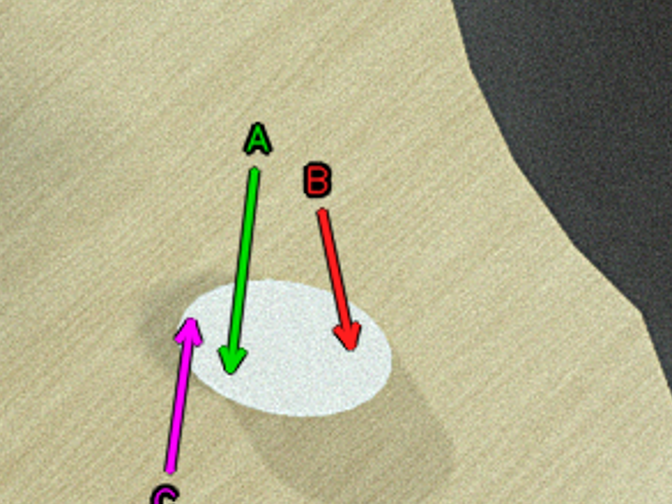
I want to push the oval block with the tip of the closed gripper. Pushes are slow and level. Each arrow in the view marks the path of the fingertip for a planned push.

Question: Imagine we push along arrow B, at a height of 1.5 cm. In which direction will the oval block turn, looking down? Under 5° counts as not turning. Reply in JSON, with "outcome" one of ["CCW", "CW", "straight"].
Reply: {"outcome": "CW"}
